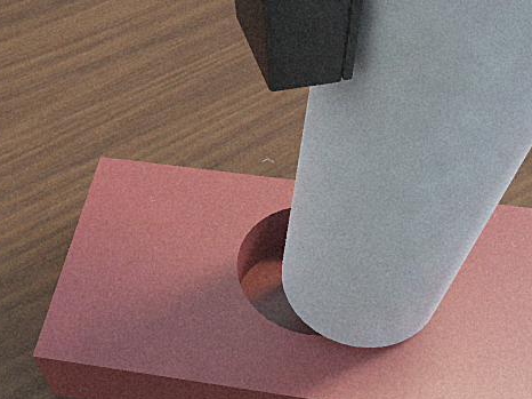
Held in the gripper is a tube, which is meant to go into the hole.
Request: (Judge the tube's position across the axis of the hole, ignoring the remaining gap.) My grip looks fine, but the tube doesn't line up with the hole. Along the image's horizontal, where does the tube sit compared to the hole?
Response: To the right of it.
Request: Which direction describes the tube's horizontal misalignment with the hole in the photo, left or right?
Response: Right
